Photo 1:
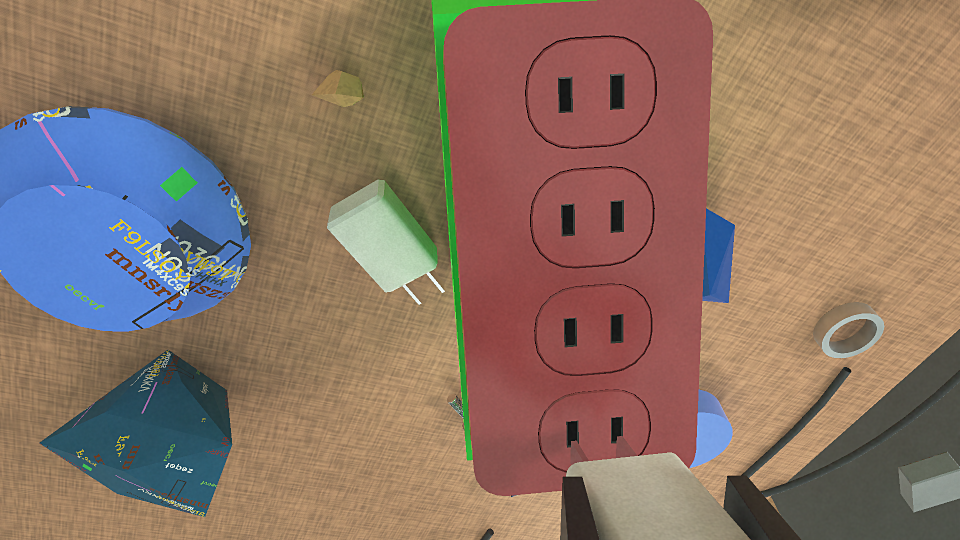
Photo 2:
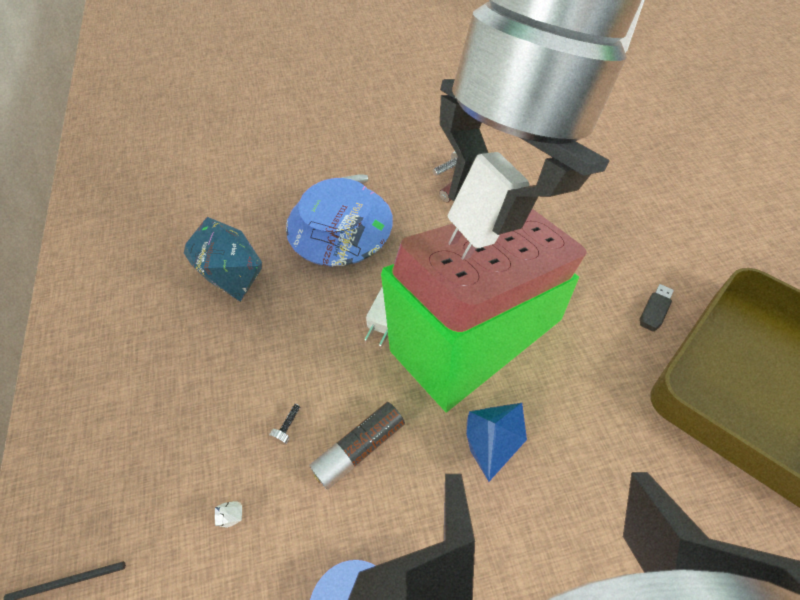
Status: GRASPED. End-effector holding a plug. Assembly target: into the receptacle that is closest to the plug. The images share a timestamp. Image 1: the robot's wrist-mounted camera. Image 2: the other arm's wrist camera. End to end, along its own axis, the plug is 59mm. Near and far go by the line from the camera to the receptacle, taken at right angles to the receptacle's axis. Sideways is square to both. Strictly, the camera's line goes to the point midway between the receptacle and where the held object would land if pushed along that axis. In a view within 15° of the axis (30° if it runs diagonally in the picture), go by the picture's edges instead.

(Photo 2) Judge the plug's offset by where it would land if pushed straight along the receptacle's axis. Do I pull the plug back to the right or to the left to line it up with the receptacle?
right
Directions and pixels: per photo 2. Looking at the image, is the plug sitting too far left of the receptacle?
Yes
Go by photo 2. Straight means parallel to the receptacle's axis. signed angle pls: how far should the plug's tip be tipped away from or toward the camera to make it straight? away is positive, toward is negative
-3°
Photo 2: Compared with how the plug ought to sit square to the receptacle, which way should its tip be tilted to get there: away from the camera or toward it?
Toward it
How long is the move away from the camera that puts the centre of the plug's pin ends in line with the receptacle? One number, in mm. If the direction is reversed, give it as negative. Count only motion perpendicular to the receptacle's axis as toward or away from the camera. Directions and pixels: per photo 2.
-3
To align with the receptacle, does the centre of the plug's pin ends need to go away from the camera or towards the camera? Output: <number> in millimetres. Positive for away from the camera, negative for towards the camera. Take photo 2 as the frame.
-3
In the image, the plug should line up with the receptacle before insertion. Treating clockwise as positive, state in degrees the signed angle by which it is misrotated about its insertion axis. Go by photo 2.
+3°
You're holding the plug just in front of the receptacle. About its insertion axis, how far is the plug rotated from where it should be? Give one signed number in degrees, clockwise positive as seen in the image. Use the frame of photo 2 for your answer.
+3°
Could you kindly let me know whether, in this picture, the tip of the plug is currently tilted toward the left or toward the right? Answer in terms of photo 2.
The tip is tilted toward the left.
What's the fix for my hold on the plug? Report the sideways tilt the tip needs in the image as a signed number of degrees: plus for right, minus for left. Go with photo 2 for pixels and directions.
5°
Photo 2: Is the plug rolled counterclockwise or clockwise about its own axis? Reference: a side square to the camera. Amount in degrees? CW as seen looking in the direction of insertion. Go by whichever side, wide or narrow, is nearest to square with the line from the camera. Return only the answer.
32 degrees clockwise
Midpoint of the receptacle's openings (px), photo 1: (594, 432)
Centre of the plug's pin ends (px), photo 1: (595, 448)
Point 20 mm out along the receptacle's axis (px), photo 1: (614, 473)
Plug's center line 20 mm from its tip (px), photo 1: (626, 494)
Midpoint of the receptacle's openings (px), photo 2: (454, 267)
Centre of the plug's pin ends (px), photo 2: (458, 251)
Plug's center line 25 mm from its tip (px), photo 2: (476, 218)
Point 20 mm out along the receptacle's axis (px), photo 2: (465, 240)
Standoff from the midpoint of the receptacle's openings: 10 mm
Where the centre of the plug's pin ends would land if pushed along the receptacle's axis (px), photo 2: (453, 264)
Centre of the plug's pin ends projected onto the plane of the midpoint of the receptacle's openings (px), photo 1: (586, 428)
